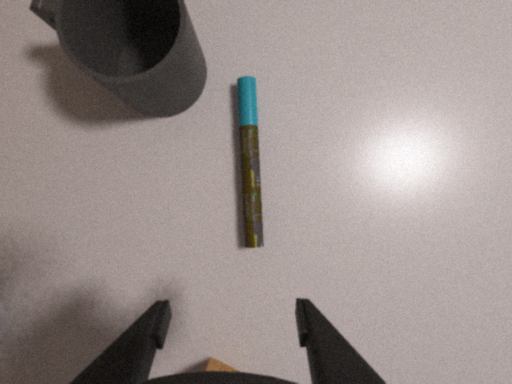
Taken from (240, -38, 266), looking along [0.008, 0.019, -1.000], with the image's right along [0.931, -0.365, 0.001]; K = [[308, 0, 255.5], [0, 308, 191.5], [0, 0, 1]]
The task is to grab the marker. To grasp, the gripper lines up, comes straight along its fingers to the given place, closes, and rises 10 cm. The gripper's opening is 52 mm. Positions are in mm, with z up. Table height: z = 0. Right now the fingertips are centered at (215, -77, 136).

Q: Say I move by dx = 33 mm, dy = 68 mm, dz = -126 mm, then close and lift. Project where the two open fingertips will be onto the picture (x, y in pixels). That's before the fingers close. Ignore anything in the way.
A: (219, 162) and (282, 162)

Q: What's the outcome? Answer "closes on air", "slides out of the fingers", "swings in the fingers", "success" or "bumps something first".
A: success
